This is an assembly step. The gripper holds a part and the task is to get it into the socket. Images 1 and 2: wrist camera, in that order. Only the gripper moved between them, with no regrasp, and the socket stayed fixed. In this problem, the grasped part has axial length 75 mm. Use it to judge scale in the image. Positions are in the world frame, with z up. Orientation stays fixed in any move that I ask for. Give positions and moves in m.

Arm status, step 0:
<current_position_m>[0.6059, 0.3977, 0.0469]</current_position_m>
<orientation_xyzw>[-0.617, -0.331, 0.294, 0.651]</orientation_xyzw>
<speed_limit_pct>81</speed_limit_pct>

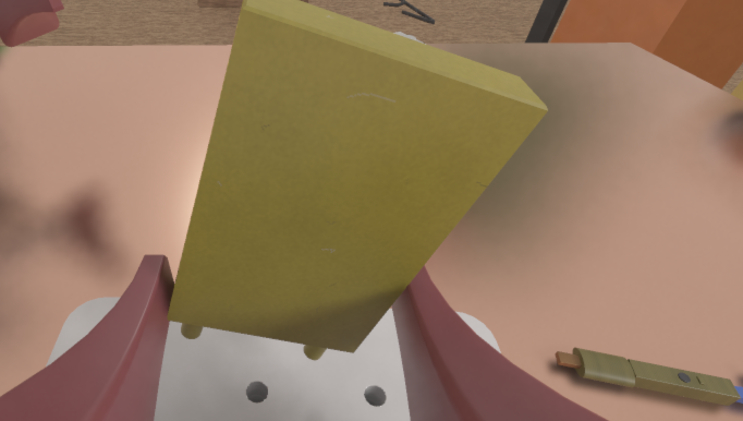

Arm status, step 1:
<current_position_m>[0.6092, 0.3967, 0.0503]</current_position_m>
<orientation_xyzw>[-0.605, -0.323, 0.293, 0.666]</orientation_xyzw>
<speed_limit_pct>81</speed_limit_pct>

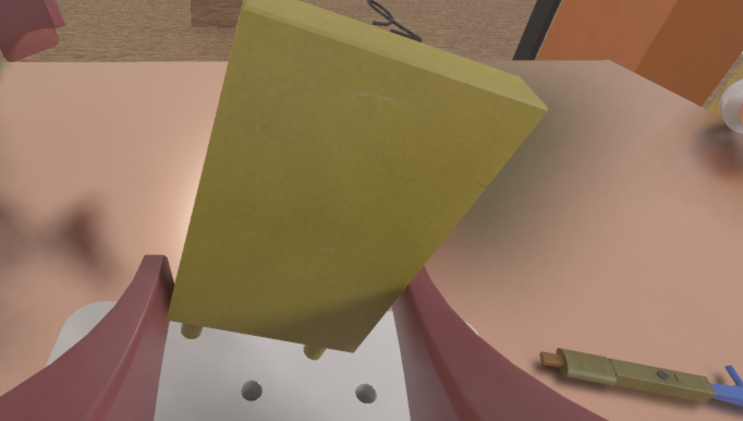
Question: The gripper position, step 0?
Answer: [0.6059, 0.3977, 0.0469]
